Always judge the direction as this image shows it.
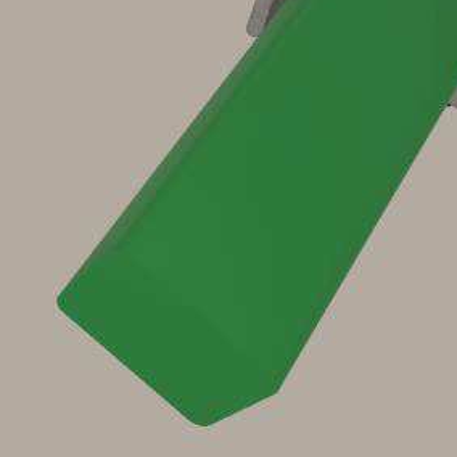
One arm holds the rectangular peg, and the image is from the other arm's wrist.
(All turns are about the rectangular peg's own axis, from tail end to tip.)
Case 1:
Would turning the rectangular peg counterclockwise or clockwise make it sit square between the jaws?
Counterclockwise
